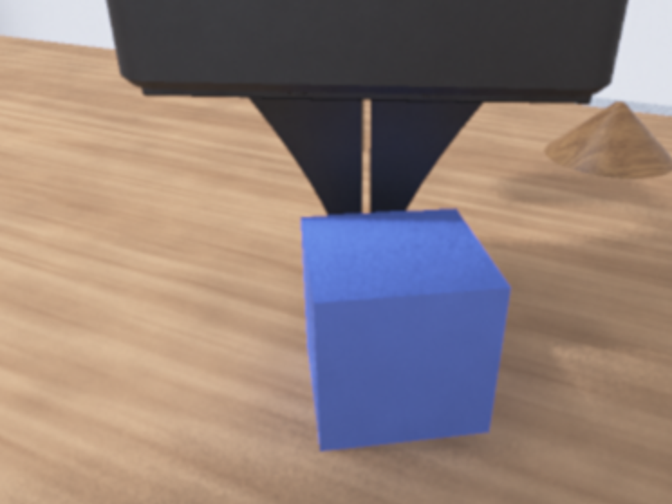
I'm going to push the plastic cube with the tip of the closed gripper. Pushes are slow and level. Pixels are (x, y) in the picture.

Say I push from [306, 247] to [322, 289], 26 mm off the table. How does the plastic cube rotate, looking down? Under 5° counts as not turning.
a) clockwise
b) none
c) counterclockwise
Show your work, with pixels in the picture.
In the picture, it goes mostly down.
The center of mass is at [392, 322]. Projected to the push's height, it's at [392, 311].
The push's line passes left of the center of mass.
Pushing down, left of the center of mass, turns it counterclockwise.
Answer: c
